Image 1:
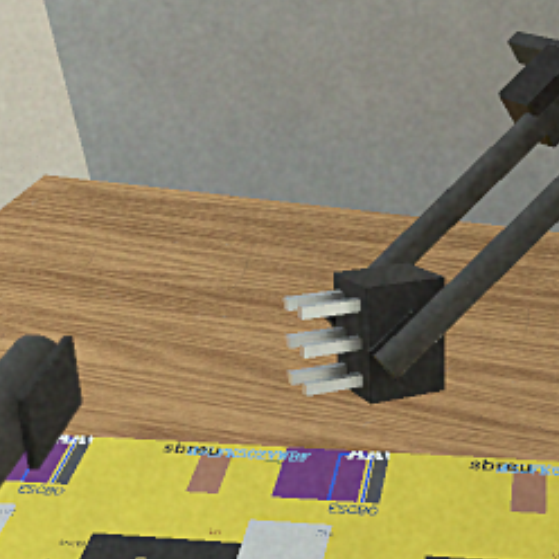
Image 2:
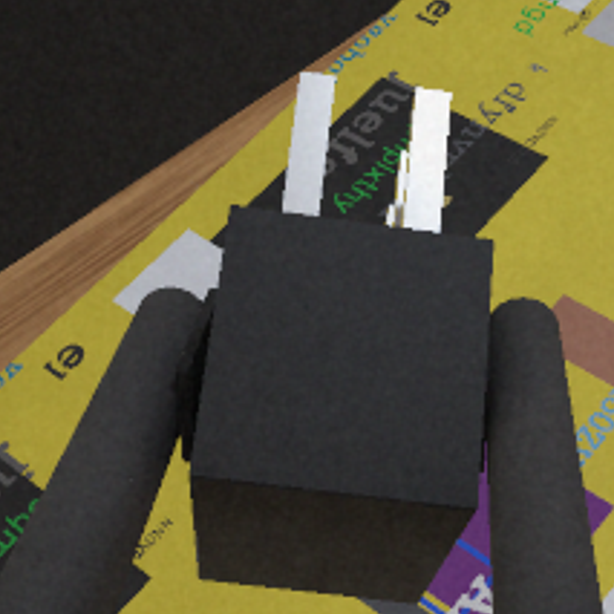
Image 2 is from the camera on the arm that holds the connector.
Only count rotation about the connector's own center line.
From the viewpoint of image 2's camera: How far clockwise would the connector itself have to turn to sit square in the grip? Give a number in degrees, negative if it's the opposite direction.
-8
